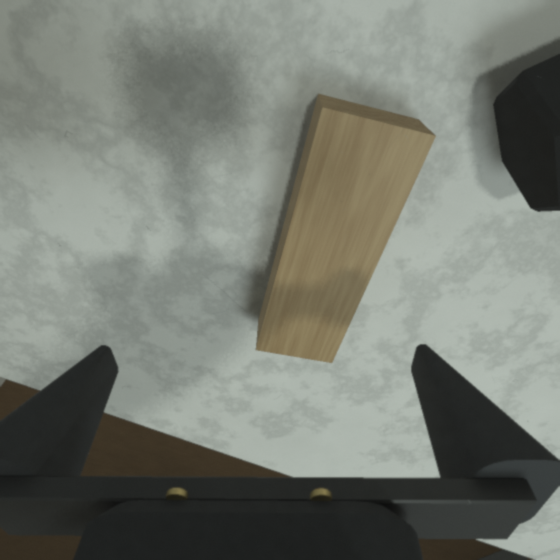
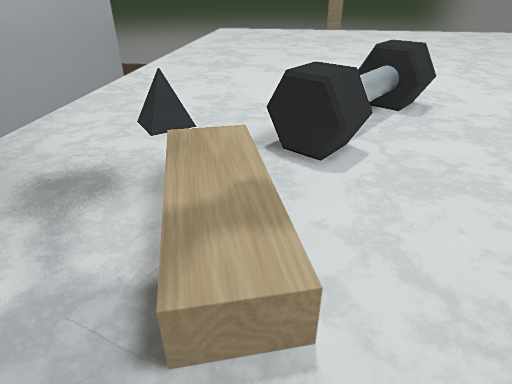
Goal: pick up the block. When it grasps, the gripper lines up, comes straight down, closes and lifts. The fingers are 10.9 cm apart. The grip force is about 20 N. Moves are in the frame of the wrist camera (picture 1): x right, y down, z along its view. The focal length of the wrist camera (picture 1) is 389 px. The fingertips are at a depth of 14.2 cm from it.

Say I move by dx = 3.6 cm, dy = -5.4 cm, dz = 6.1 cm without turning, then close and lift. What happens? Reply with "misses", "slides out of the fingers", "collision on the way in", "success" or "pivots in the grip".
success

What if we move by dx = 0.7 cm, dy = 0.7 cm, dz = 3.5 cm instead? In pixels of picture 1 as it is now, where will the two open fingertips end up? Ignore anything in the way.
(161, 357) and (401, 356)

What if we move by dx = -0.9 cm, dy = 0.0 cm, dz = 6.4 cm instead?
(149, 333) and (355, 333)
